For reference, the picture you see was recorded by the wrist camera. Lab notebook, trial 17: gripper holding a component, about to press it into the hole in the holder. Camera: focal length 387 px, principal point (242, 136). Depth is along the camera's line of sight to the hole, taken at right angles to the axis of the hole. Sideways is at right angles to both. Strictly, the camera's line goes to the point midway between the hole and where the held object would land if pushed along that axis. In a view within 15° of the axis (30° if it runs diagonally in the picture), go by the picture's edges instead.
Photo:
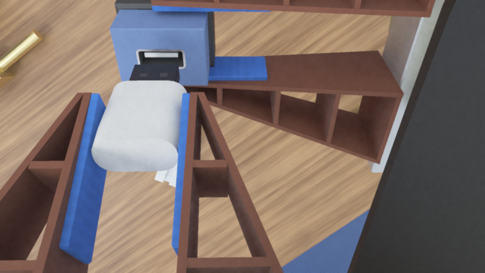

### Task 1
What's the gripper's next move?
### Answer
It's lined up and straight, so slide it straight in.
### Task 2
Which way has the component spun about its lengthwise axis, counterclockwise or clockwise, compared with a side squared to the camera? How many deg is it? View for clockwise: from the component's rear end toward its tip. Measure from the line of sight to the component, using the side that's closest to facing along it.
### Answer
counterclockwise, 20°
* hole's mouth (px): (161, 59)
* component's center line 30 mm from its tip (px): (138, 143)
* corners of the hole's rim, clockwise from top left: (137, 51), (182, 51), (184, 67), (140, 67)
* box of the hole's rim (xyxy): [137, 51, 184, 67]
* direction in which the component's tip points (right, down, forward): [-0.03, -0.65, 0.76]
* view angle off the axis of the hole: 31°
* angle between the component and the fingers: 20°
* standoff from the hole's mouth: 7.1 mm
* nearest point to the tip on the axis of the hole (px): (157, 72)
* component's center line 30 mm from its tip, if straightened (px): (137, 143)
